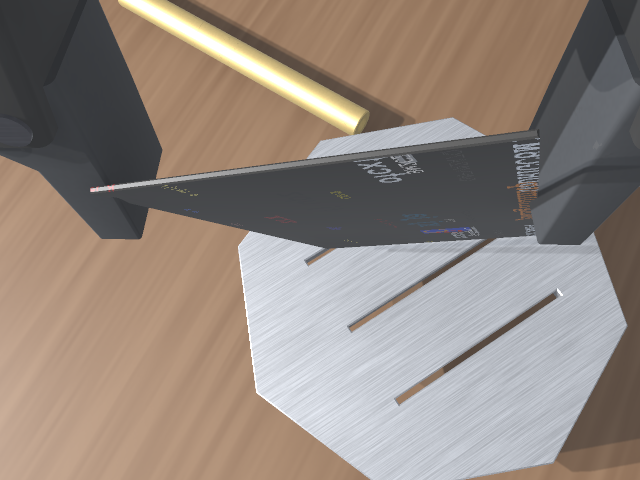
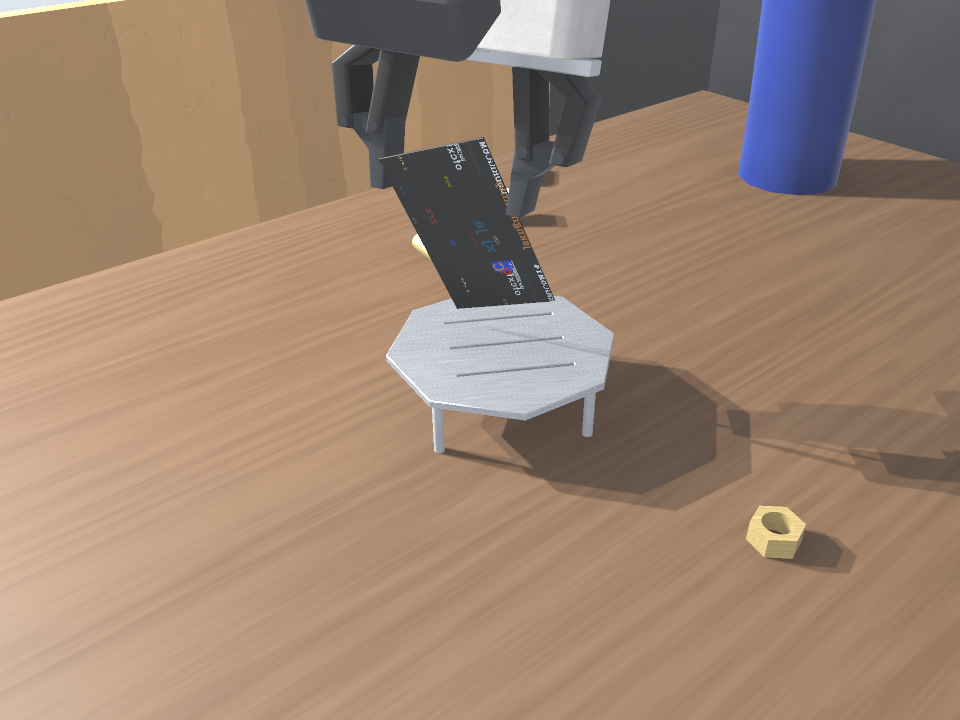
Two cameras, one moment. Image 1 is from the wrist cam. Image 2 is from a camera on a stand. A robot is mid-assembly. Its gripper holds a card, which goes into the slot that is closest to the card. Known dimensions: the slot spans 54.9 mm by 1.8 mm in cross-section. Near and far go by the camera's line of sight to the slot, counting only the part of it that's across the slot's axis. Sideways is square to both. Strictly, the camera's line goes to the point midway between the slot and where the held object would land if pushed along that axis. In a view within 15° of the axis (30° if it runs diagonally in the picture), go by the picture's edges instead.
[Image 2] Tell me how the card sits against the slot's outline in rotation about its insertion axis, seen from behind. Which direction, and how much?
Clockwise, 33.5 degrees

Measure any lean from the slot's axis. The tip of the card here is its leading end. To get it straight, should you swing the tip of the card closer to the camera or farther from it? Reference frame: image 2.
closer

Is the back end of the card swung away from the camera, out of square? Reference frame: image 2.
No

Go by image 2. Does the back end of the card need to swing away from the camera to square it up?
Yes

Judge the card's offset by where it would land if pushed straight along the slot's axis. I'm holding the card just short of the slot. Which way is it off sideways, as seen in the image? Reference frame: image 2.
Left.

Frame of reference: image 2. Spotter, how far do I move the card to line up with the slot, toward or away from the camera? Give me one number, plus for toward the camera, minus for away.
+6.1 mm

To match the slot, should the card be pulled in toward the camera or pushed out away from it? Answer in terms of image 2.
Pulled in

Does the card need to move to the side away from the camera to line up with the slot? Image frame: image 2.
No

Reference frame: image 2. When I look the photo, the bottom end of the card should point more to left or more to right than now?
left

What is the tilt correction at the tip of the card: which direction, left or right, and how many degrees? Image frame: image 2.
Left, 22.0°

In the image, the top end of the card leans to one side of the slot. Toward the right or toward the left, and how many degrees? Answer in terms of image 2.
Toward the left, 22.0°
